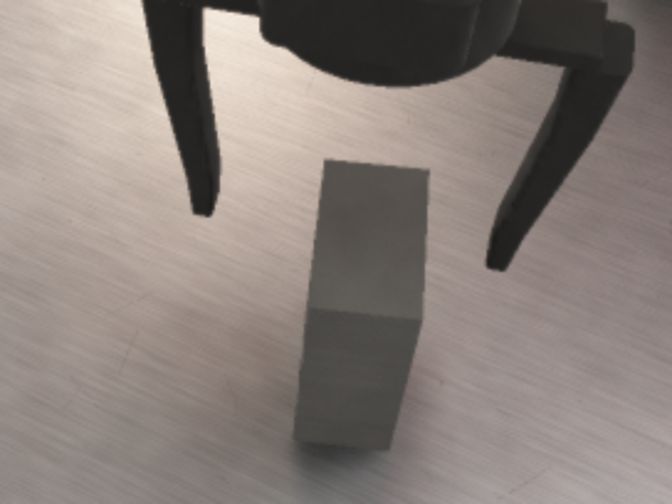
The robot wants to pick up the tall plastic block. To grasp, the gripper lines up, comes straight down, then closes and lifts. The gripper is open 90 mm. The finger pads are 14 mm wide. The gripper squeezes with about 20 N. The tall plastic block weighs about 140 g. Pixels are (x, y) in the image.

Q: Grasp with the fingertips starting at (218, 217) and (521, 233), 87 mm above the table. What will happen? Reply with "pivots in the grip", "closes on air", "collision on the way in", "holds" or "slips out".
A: closes on air
